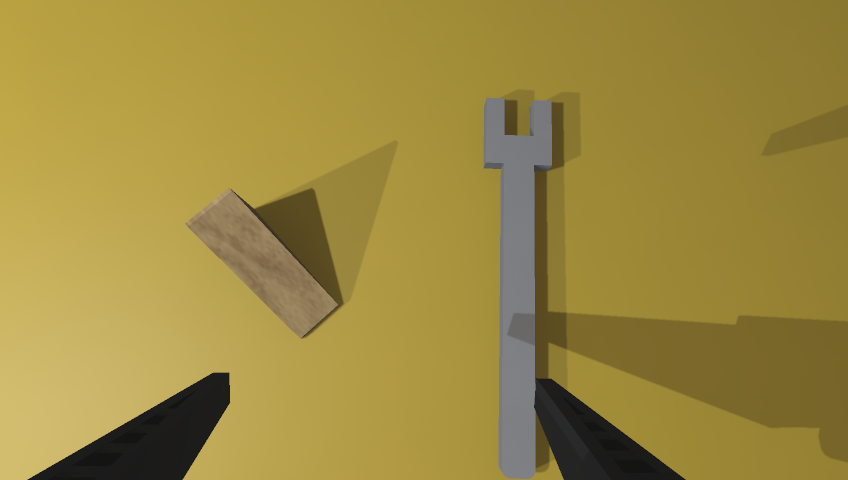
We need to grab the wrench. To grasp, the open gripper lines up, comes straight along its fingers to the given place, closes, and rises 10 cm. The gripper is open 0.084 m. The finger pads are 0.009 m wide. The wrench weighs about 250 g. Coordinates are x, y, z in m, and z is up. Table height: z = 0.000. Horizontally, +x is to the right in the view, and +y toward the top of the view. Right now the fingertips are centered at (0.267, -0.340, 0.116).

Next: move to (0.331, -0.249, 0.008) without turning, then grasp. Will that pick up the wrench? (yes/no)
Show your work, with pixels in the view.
Open fingertips: (437, 186) and (598, 191)
Their height above the table: 0.008 m
Way in: clear.
The fingers overlap it by 0.003 m from their tips.
Width at the pads: 0.015 m
Once gripped, the pads press on it head-on.
Weight: about 250 g
Center of mass: (517, 259)
The pads can hold that.
Answer: yes

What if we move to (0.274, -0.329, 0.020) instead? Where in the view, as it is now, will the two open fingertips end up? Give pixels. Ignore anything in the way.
(317, 344) and (497, 348)

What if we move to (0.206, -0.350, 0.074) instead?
(87, 407) and (332, 411)
